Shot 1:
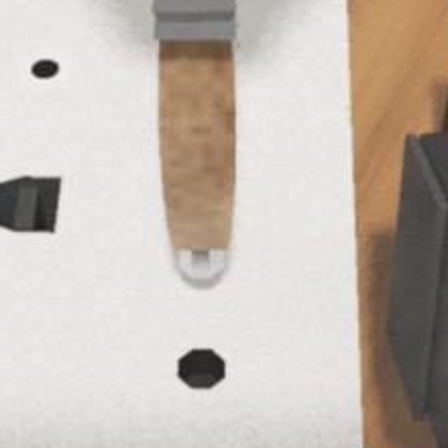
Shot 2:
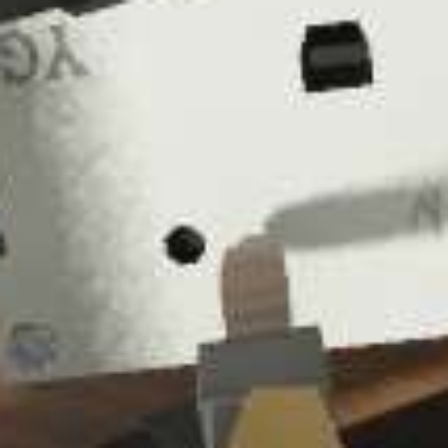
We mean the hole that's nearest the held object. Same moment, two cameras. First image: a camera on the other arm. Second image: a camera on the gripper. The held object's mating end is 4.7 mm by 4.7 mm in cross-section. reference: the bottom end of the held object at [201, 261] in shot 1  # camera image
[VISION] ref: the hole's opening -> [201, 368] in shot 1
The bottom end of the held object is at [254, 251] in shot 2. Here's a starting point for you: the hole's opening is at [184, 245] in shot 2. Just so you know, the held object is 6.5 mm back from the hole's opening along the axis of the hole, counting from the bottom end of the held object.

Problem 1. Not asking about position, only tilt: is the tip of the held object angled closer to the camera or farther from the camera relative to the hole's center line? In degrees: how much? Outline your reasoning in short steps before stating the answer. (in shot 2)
Tip at [254, 251]
30 mm back along its center line: [261, 342]
If it were straight, that would be at [245, 347]
The difference has a component of 7.6 px closer to the camera
At about 8.69 px/mm, that's 7.6 / 8.69 = 0.9 mm
Its rear end leans asin(0.9 / 30) = 2° that way, so its tip points farther from the camera
So: farther, 2 degrees
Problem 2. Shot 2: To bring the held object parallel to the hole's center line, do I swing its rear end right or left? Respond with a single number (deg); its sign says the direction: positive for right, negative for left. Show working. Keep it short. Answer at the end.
Tip at [254, 251]
30 mm back along its center line: [261, 342]
If it were straight, that would be at [245, 347]
The difference has a component of 14.6 px right
At about 9.42 px/mm, that's 14.6 / 9.42 = 1.5 mm
Its rear end leans asin(1.5 / 30) = 3° that way, so its tip points left
So: -3
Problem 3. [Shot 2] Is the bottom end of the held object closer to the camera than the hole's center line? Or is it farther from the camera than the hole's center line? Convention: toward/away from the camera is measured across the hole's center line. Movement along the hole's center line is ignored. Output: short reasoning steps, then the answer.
Shot 2: tip at [254, 251], hole at [184, 245]
Shot 1: tip at [201, 261], hole at [201, 368]
Let g be the gap along the axis, d the offset away from shot 2's camera, and s the offset to the right in shot 2
s ≈ 8.9 mm
In shot 2 it looks -1.2 mm out along the axis: 0.34 g + 0.94 d - 0.07 s = -1.2
In shot 1 it looks 11.4 mm out along the axis: 0.54 g - 0.28 d + 0.79 s = 11.4
Solving: g = 6.5 mm, d = -3.0 mm
So: closer
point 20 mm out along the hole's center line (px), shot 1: [200, 254]
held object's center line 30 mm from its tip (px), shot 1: [196, 48]
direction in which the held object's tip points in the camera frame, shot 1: [0.04, 0.66, 0.75]
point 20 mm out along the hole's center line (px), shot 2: [172, 302]
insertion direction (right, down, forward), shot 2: [0.01, -0.48, 0.87]
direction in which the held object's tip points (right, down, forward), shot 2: [-0.05, -0.47, 0.88]
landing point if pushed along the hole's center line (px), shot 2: [255, 235]
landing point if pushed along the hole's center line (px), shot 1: [201, 297]
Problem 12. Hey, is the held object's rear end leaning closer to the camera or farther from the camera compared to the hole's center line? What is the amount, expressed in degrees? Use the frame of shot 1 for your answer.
farther, 3 degrees
